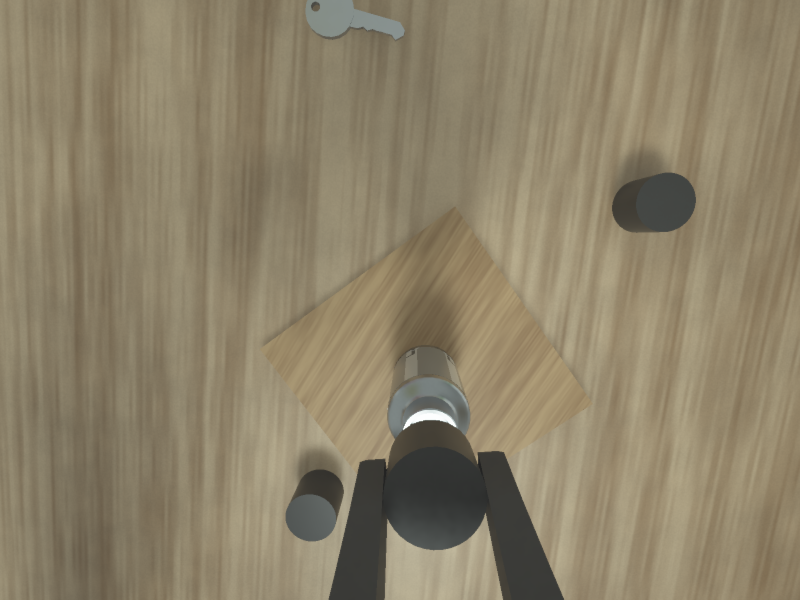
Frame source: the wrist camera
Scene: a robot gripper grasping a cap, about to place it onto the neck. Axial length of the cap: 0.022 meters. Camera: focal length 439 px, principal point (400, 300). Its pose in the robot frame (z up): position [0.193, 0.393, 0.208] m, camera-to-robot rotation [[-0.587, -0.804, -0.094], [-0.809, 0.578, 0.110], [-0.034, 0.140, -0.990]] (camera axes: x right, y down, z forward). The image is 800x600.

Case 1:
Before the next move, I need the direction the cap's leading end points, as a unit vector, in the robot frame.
[-0.11, 0.08, -0.99]

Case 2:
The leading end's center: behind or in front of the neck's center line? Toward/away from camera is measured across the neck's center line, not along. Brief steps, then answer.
Leading end at (431, 461), neck at (430, 435)
Gap along the axis ≈ 24.9 mm
Pushed straight on, it lands at (428, 424)
Its miss has a component of 11.9 px toward the viewer
Scale that way ≈ 2.83 px/mm
Offset = 11.9 / 2.83 = 4.2 mm
Answer: in front

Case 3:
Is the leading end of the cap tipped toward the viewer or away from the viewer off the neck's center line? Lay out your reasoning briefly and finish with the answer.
If it were straight, the cap would be seen about 28° from end-on
It's seen about 21° from end-on
Its back end leans 28 - 21 = 7° toward the viewer, so its leading end points away from the viewer
Answer: away

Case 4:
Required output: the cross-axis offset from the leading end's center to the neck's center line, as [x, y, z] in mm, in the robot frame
[-3.7, 2.0, 0.0]

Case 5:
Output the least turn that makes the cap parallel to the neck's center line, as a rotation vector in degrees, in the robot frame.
[-4, -6, 0]

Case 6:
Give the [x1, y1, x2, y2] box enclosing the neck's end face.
[401, 408, 458, 462]

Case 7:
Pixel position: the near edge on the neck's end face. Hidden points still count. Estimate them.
(428, 408)

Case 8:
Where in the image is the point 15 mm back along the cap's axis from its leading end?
(433, 484)

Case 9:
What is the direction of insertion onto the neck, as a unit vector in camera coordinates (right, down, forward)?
[0.03, -0.14, 0.99]

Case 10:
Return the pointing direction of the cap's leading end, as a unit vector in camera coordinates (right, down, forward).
[0.03, -0.01, 1.00]

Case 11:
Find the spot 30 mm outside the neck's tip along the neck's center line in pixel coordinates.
(433, 485)

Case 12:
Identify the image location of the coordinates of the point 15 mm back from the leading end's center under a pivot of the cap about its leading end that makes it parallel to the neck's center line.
(433, 492)

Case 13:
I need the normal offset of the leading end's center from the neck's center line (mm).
4.2 mm
